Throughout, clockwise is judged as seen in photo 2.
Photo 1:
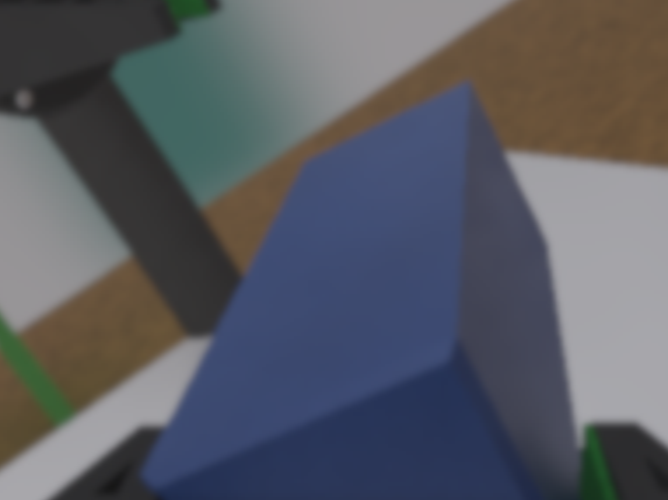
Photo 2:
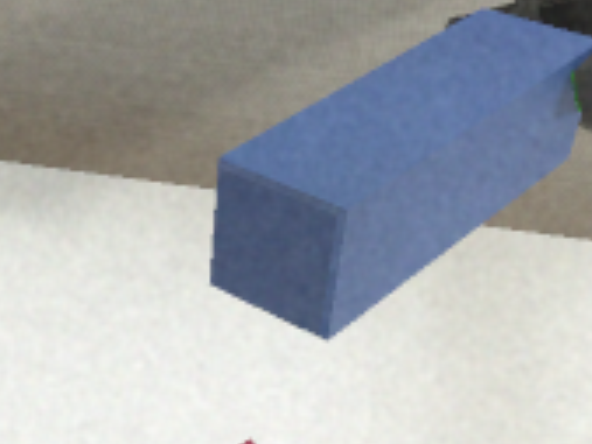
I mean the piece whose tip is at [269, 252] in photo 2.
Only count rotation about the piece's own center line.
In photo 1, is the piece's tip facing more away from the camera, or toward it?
Away
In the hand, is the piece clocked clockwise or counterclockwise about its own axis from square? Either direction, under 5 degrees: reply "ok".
Clockwise
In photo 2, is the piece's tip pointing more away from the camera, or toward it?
Toward
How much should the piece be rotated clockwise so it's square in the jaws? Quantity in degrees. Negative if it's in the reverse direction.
-27
